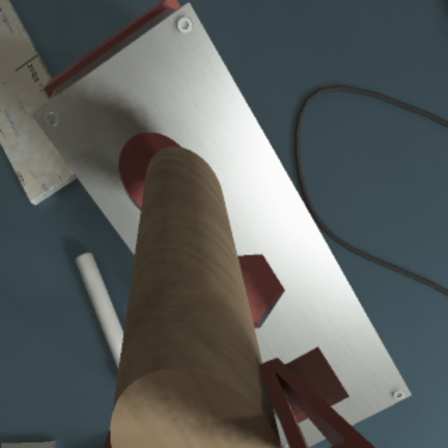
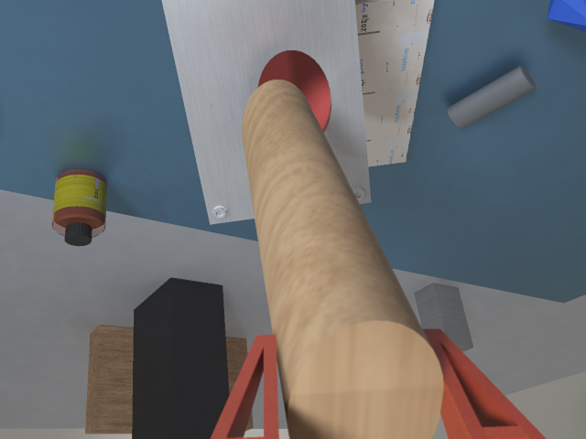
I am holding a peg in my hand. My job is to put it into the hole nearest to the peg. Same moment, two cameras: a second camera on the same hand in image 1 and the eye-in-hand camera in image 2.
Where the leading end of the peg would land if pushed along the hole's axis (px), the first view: [175, 168]
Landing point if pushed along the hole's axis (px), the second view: [276, 104]
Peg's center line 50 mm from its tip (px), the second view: [296, 191]
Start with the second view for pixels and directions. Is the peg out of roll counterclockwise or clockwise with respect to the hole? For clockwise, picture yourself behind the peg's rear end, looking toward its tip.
Clockwise
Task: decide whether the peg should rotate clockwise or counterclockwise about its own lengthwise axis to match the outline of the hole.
Counterclockwise
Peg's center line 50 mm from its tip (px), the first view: [188, 251]
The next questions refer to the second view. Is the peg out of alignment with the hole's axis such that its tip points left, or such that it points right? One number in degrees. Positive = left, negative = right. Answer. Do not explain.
+5
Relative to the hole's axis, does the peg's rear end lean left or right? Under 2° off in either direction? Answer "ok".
Right
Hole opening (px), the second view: [294, 101]
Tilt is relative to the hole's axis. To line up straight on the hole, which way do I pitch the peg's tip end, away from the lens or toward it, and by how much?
Away from the lens, 3°
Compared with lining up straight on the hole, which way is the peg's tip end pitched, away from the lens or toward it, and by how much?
Toward the lens, 3°
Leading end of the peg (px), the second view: [278, 131]
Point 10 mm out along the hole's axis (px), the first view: [161, 186]
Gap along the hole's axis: 35 mm
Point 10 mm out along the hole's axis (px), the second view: [295, 108]
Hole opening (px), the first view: [160, 178]
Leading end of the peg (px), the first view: [185, 195]
